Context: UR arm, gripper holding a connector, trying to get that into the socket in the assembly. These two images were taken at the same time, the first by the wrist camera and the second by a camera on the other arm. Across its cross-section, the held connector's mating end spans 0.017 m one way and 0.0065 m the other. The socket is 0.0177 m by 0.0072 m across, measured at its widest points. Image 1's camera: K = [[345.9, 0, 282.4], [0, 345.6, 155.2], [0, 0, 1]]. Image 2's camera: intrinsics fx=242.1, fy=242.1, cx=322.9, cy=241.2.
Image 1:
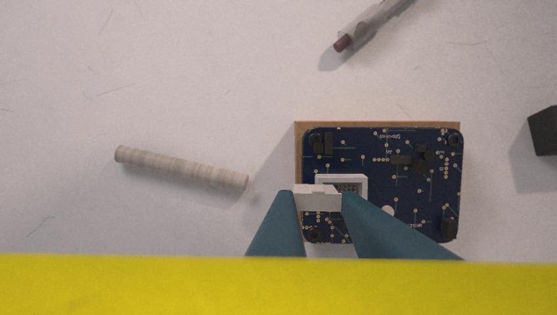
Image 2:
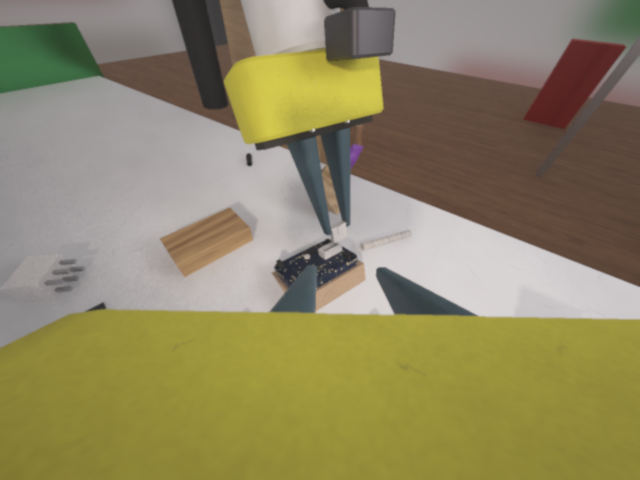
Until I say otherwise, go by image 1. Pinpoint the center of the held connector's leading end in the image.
[312, 191]

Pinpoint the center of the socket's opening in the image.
[342, 190]

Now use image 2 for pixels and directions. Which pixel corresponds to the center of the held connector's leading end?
[339, 238]

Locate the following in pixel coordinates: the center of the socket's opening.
[329, 246]

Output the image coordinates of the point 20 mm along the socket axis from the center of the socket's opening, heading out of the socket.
[326, 230]

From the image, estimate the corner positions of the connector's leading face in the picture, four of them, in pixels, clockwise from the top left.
[331, 241], [344, 234], [347, 236], [334, 243]

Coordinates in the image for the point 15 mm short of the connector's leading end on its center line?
[337, 226]

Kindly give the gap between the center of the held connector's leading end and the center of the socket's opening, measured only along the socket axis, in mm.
3.4 mm

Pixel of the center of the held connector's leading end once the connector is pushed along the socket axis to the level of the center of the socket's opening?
[339, 241]

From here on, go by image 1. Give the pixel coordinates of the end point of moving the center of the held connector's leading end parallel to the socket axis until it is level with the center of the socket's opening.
[311, 189]

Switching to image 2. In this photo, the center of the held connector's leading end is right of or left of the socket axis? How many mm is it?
Right, 11.8 mm

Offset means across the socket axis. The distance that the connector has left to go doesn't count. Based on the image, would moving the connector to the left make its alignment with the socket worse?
No

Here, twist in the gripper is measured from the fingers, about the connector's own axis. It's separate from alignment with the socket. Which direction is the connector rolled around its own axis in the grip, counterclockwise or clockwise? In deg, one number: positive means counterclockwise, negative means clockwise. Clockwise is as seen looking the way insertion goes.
0

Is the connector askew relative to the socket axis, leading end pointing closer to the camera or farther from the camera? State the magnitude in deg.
Closer, 1 degree

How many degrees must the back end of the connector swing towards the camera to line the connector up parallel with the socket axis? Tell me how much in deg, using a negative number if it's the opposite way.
+1

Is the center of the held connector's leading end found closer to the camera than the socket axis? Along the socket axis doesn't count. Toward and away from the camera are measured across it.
No
